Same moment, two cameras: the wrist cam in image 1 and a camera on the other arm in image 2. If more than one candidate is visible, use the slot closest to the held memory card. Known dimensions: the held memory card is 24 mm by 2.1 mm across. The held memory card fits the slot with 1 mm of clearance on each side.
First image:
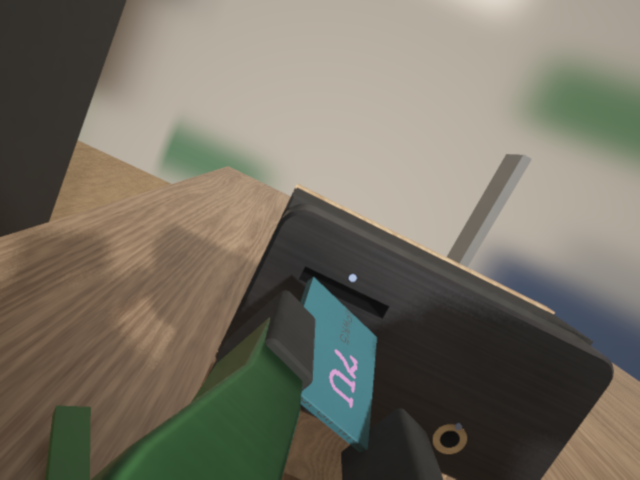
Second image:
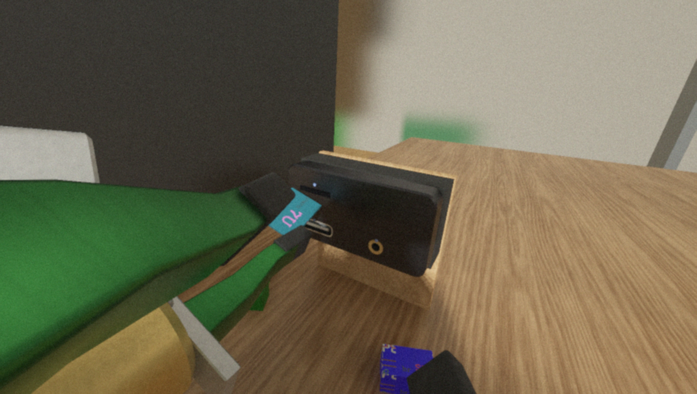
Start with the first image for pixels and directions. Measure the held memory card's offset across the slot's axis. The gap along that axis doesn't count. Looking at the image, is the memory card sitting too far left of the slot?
Yes
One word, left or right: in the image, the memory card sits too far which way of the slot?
left
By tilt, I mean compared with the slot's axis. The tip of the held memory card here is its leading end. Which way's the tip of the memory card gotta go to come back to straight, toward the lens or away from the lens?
Away
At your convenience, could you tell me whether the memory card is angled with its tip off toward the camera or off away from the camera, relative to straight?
Toward
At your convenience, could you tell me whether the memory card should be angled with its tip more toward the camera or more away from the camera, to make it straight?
Away
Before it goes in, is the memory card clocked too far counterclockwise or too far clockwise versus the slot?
clockwise
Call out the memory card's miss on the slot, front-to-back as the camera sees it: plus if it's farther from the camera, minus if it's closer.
+1.3 mm
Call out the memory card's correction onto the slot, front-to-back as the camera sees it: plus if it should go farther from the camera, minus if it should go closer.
-1.3 mm
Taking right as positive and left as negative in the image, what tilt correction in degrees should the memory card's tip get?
-12°
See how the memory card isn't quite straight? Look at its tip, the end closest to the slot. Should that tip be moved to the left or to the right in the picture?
Left
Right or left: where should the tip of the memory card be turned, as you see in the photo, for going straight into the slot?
left
